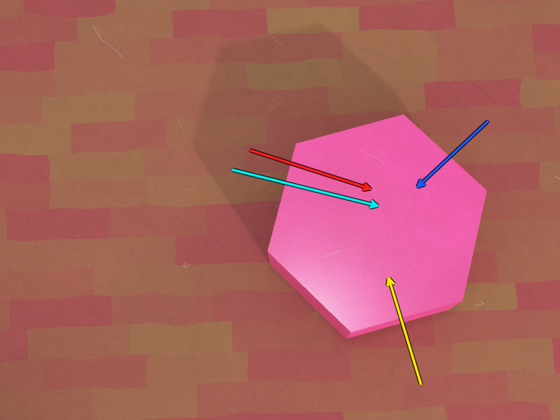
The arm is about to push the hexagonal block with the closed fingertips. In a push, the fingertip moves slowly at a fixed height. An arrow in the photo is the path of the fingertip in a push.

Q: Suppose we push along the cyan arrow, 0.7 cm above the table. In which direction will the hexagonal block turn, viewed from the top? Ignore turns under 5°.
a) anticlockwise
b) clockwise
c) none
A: b

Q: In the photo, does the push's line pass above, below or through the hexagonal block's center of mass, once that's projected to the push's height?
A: Above it

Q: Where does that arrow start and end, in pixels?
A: From [232, 169] to [377, 205]
